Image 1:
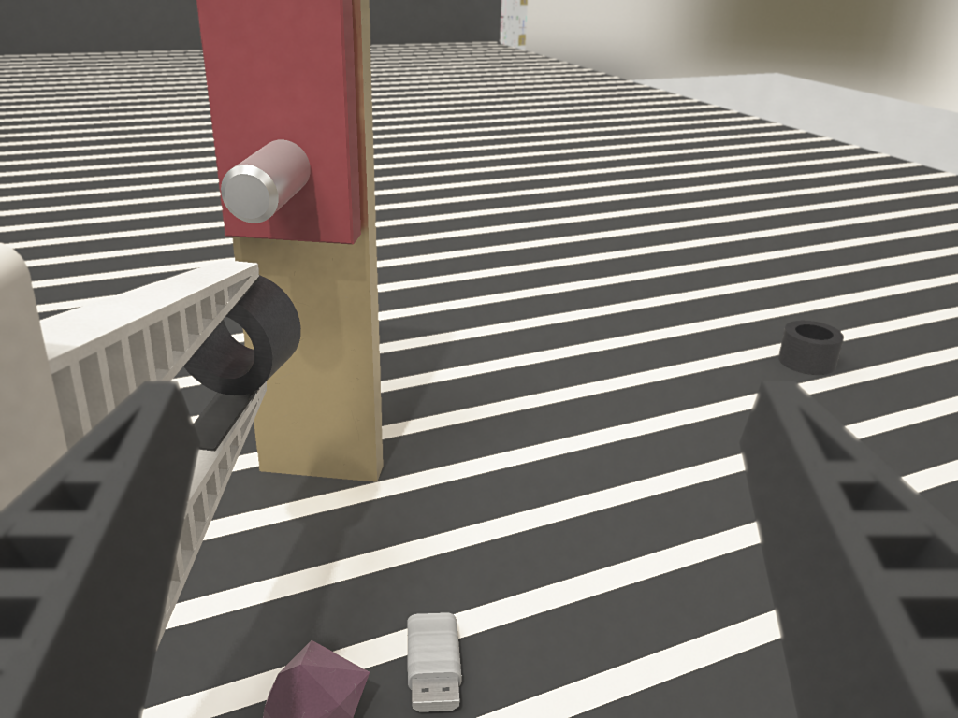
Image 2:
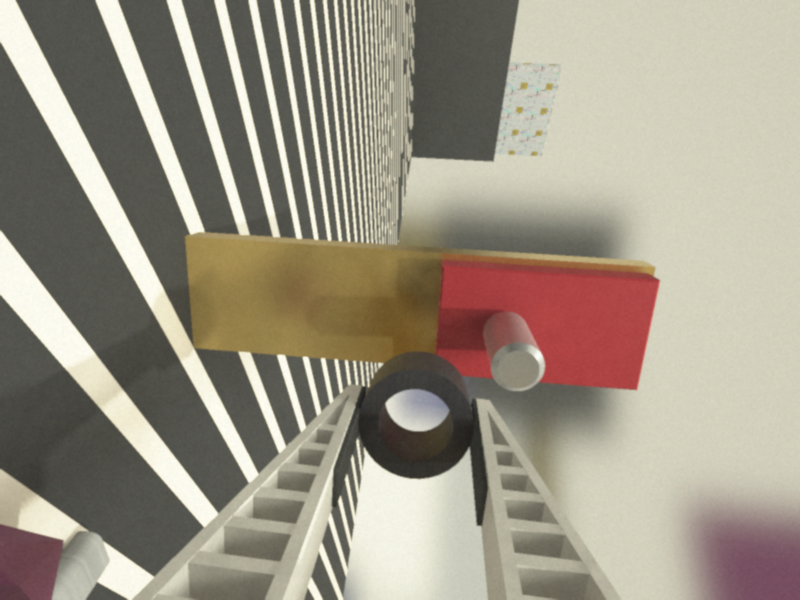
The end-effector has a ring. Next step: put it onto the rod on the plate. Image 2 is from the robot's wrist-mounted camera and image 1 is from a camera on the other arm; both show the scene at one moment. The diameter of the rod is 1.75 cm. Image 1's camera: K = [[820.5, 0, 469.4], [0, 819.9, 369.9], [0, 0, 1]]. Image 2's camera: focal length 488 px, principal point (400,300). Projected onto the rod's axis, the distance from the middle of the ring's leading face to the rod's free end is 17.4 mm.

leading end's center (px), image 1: (253,320)
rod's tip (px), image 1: (247,196)
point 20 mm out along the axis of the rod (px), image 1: (221,217)
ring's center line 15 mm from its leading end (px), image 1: (227,341)
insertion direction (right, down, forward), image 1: [0.12, -0.47, 0.87]
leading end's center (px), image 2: (418,400)
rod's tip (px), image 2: (518,369)
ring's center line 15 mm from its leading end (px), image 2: (416,420)
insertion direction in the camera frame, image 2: [0.08, -0.28, 0.96]
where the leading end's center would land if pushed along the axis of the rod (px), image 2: (420,375)
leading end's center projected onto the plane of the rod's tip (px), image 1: (272,296)
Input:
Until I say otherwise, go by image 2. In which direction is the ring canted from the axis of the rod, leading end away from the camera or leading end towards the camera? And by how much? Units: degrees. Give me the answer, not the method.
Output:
away, 7 degrees
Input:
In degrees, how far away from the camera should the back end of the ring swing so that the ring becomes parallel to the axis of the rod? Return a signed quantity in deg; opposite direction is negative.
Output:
7
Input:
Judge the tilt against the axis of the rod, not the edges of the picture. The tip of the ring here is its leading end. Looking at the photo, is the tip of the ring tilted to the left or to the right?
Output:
To the left.
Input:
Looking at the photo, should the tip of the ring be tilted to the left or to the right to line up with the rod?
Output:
To the right.
